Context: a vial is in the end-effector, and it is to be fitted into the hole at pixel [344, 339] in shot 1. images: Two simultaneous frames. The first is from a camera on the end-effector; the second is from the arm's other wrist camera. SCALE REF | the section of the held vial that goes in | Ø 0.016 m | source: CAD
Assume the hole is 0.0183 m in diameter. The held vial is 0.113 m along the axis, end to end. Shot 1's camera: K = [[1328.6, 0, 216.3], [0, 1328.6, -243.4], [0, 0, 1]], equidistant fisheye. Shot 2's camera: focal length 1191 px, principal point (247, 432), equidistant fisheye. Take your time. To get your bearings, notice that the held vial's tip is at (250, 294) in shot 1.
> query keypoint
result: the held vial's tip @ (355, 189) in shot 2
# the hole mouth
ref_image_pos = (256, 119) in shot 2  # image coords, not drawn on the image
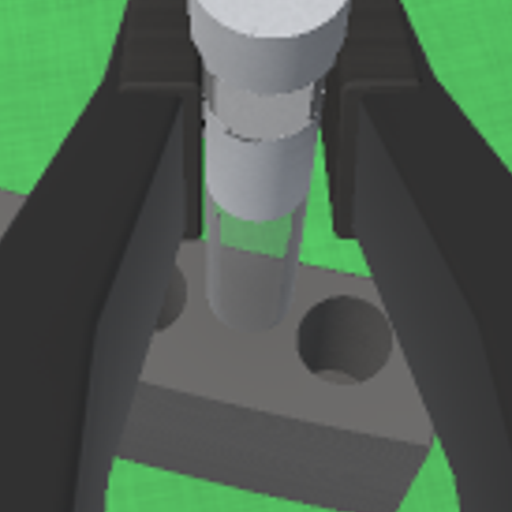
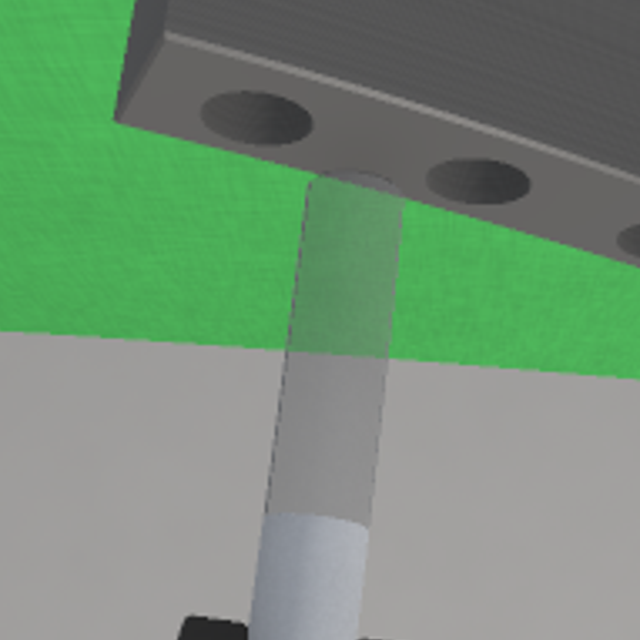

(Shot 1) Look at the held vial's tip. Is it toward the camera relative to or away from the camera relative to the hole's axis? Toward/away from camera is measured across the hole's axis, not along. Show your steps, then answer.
Shot 1: tip at (250, 294), hole at (344, 339)
Shot 2: tip at (355, 189), hole at (256, 119)
Let g be the gap along the axis, d the offset away from shot 1's camera, and s the offset to the right in shot 1
s ≈ -18.6 mm
In shot 1 it looks 4.9 mm out along the axis: 0.32 g + 0.94 d + 0.11 s = 4.9
In shot 2 it looks 9.2 mm out along the axis: 0.88 g + 0.46 d - 0.07 s = 9.2
Solving: g = 6.2 mm, d = 5.3 mm
Answer: Away
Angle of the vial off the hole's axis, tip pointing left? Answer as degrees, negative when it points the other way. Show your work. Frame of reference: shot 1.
Tip at (250, 294)
50 mm back along its center line: (257, 188)
If it were straight, that would be at (251, 184)
The difference has a component of 6.6 px right
At about 6.46 px/mm, that's 6.6 / 6.46 = 1.0 mm
Its tail end leans asin(1.0 / 50) = 1° that way, so its tip points left
Answer: 1
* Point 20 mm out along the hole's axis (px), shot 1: (352, 305)
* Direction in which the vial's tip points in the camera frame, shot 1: [0.00, 0.68, 0.74]
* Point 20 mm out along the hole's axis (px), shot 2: (241, 233)
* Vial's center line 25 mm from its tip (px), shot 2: (339, 332)
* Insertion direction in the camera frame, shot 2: [0.12, -0.97, 0.22]
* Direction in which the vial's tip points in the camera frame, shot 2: [0.13, -0.96, 0.24]
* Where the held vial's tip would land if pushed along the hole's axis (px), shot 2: (359, 155)
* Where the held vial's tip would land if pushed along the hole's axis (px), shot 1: (250, 305)
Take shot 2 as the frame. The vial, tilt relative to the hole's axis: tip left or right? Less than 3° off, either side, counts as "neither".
neither
